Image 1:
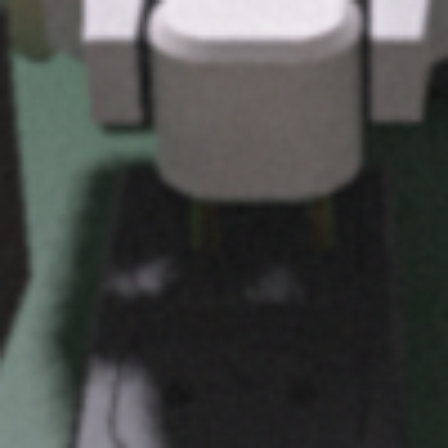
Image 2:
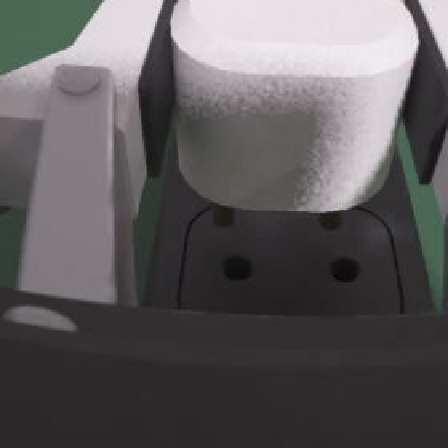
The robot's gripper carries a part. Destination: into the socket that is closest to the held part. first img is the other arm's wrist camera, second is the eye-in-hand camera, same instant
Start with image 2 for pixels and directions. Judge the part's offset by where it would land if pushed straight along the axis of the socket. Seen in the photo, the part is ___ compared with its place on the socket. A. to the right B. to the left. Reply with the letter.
B
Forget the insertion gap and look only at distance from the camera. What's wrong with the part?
Too far from the camera.
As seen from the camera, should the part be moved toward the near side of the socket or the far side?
near
